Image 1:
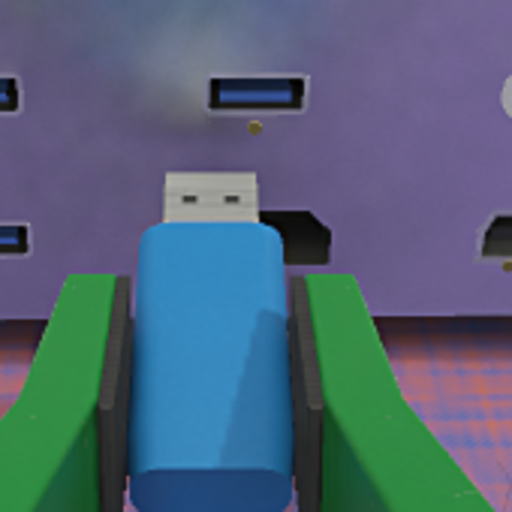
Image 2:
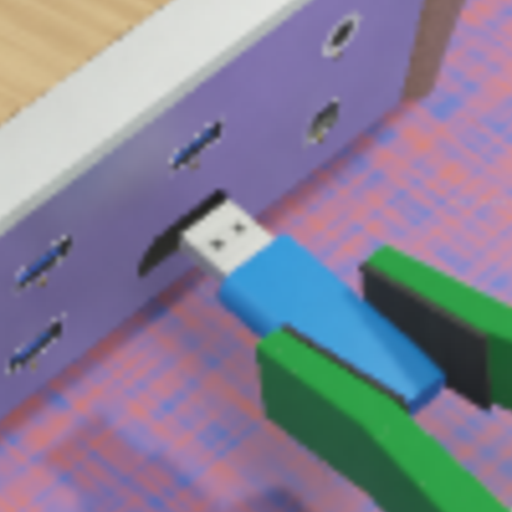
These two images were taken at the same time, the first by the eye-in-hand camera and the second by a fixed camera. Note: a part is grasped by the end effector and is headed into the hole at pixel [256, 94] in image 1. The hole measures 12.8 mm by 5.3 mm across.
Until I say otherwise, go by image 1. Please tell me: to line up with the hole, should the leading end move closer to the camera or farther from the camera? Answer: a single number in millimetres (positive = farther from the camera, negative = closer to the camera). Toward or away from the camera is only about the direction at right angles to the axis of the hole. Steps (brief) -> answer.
Image 1: leading end at (210, 185), hole at (256, 94)
Image 2: leading end at (203, 223), hole at (197, 145)
Let g be the gap along the axis, d the offset away from image 1's camera, and s the offset to the right in image 1
s ≈ -7.0 mm
In image 1 it looks 11.4 mm out along the axis: 0.55 g + 0.83 d + 0.03 s = 11.4
In image 2 it looks 9.5 mm out along the axis: 0.93 g + 0.33 d + 0.17 s = 9.5
Solving: g = 8.5 mm, d = 8.3 mm
Answer: -8.3
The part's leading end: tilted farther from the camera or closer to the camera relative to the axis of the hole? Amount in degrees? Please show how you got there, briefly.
If it were straight, the part would be seen about 37° from end-on
It's seen about 38° from end-on
Its back end leans 38 - 37 = 1° farther from the camera, so its leading end points closer to the camera
Answer: 1° closer
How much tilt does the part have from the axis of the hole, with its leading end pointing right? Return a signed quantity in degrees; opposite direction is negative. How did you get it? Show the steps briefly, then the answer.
Leading end at (210, 185)
50 mm back along its center line: (210, 491)
If it were straight, that would be at (226, 484)
The difference has a component of 16.8 px left
At about 9.83 px/mm, that's 16.8 / 9.83 = 1.7 mm
Its back end leans asin(1.7 / 50) = 2° that way, so its leading end points right
Answer: 2
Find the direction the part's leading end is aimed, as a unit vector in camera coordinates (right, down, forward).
[0.00, -0.55, 0.84]
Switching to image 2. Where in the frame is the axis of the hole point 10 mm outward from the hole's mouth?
(238, 178)
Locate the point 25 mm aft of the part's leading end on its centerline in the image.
(305, 313)
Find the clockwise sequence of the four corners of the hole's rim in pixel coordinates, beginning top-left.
(173, 155), (223, 117), (220, 136), (171, 174)
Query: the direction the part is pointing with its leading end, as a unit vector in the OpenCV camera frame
[-0.66, -0.60, 0.45]
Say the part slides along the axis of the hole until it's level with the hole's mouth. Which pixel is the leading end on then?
(168, 195)
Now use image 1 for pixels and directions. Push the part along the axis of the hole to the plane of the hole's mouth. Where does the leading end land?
(208, 147)
